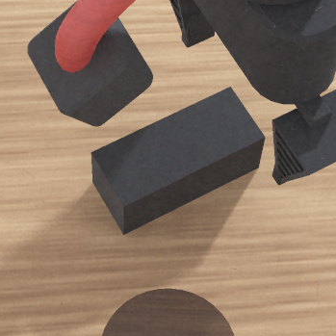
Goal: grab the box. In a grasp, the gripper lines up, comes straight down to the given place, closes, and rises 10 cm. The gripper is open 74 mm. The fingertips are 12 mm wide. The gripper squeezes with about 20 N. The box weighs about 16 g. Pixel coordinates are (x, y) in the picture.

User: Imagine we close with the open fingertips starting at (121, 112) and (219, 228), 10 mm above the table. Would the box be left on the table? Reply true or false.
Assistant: false
